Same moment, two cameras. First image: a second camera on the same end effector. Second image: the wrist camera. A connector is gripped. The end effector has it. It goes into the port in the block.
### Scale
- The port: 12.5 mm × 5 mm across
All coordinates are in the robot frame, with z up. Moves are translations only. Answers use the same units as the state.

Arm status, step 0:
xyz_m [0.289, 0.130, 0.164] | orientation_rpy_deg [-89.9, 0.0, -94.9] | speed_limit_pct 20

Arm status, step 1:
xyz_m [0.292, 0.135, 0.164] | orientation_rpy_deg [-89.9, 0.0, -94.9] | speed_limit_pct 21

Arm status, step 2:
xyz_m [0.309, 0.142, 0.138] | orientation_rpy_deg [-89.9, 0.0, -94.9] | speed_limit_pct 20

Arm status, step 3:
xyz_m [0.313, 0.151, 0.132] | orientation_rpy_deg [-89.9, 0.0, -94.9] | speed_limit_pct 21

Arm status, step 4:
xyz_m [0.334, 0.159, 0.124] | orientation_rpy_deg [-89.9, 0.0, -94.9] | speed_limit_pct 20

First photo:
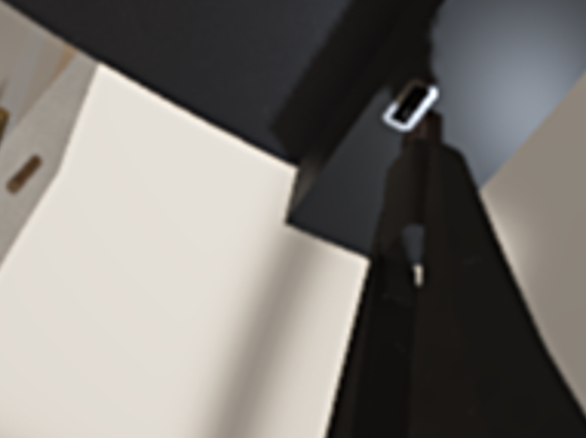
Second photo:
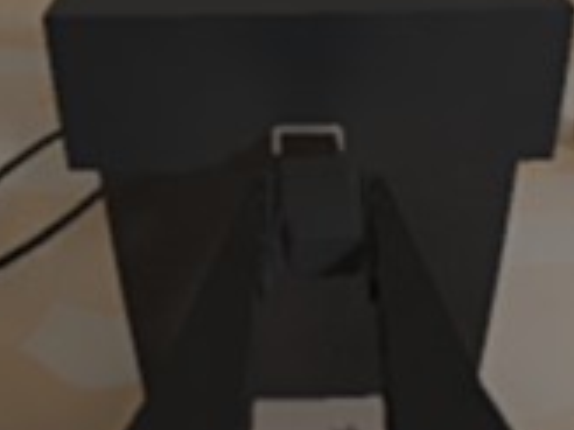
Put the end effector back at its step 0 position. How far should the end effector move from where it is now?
[-0.045, -0.029, 0.040]

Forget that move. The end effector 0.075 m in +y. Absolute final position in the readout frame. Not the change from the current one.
[0.334, 0.234, 0.124]
